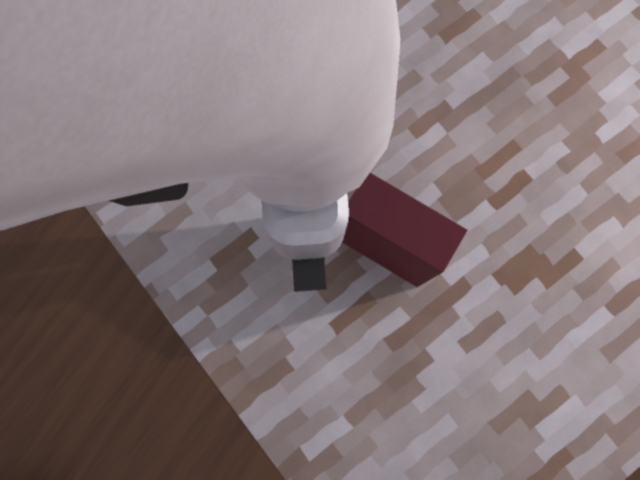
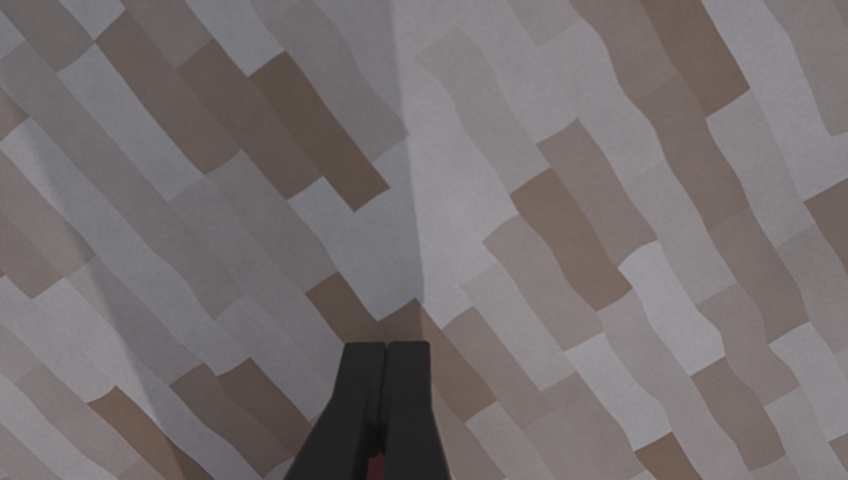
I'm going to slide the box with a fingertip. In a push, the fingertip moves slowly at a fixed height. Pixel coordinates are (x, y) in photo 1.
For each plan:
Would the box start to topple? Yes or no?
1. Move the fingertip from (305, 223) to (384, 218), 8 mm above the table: No
